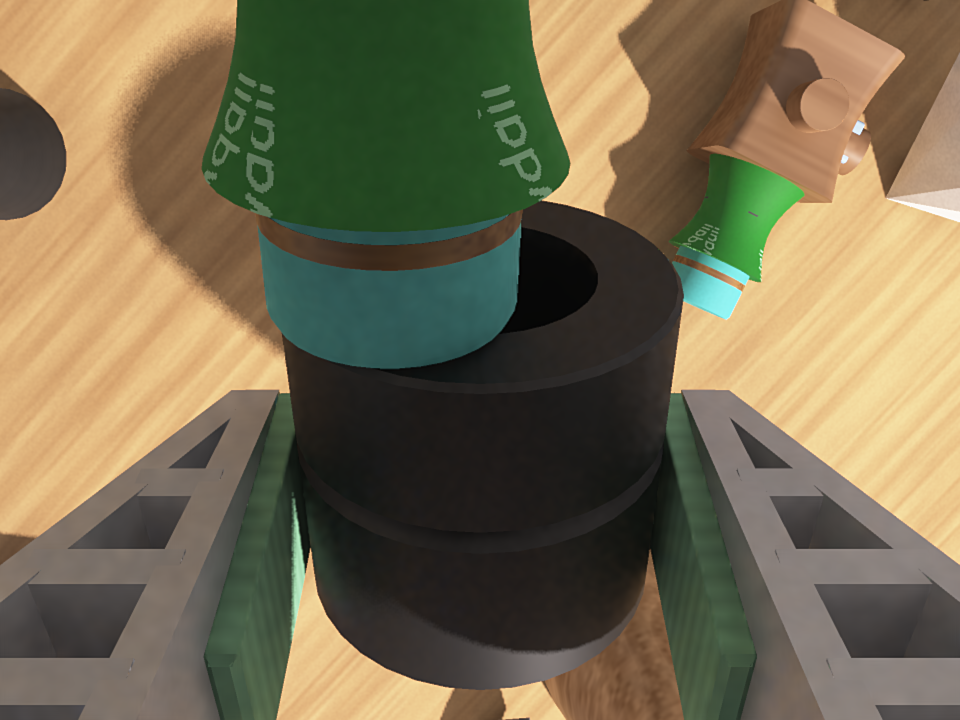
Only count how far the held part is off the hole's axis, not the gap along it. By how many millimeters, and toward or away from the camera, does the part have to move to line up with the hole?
4 mm away from the camera.
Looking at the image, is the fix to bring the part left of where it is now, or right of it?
The fix is to bring it right.
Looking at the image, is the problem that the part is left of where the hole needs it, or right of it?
It's left of it.
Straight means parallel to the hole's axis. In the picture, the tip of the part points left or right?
left
